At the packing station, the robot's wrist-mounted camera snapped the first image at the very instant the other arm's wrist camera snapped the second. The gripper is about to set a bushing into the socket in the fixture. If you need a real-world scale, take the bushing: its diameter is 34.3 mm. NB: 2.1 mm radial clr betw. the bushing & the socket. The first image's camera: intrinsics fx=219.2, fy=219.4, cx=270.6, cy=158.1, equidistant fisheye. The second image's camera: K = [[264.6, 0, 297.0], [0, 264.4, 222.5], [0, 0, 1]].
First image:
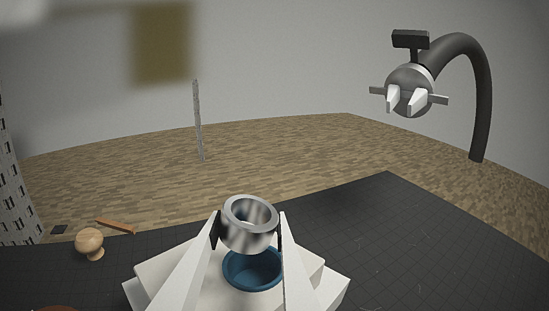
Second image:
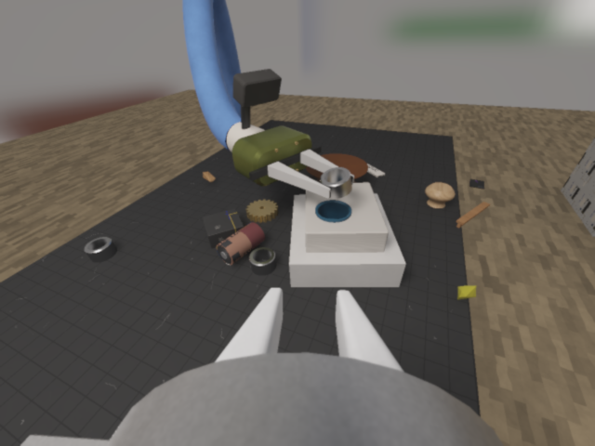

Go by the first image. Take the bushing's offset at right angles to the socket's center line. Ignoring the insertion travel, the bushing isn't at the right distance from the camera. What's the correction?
Bring it closer to the camera.
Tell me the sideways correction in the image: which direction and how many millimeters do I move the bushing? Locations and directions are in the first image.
Right, 4 mm
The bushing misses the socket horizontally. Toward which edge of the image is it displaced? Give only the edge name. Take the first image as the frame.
left
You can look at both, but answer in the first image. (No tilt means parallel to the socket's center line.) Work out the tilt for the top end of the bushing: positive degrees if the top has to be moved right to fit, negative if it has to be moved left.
-15°
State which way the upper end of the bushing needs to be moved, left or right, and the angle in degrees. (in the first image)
Left, 15 degrees
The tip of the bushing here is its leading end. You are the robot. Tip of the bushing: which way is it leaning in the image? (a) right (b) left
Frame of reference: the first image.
b
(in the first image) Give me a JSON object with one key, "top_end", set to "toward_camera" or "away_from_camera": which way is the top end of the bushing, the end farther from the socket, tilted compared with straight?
{"top_end": "toward_camera"}
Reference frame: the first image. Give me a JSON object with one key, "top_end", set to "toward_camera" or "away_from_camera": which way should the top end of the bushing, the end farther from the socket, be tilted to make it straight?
{"top_end": "away_from_camera"}
